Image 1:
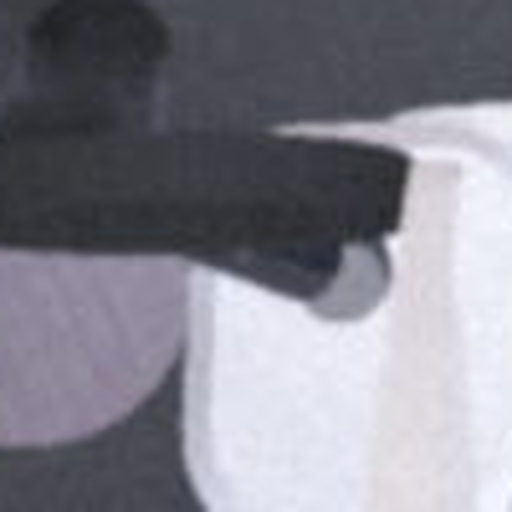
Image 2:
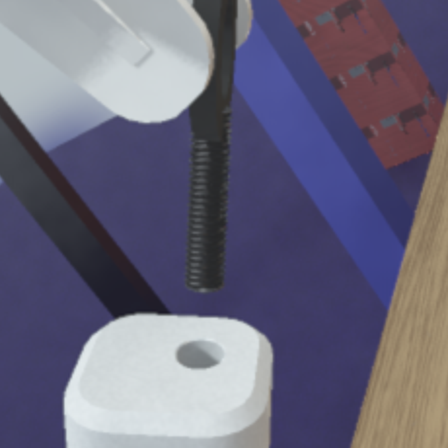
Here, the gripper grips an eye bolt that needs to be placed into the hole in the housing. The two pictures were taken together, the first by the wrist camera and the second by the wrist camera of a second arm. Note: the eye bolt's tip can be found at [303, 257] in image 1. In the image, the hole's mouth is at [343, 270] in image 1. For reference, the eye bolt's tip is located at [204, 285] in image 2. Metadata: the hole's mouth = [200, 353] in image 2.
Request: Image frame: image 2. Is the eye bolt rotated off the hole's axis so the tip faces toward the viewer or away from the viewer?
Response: toward
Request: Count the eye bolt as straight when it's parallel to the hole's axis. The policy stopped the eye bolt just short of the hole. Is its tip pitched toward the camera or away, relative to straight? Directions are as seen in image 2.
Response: Its tip is pitched toward the camera.
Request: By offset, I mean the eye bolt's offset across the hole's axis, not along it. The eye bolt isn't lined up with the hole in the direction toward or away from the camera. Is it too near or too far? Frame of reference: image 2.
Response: Too far
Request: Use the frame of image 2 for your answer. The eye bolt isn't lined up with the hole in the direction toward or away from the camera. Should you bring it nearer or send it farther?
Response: Nearer
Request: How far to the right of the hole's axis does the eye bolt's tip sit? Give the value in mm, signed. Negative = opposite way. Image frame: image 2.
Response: 0.6
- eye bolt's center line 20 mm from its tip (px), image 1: [242, 226]
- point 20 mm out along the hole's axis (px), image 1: [346, 246]
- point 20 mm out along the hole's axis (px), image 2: [200, 234]
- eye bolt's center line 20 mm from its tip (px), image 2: [210, 153]
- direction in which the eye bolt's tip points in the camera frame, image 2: [-0.07, 0.98, 0.20]
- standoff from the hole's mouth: 9.8 mm
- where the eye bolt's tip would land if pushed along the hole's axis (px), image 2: [204, 341]
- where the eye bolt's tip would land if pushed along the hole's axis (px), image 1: [304, 268]
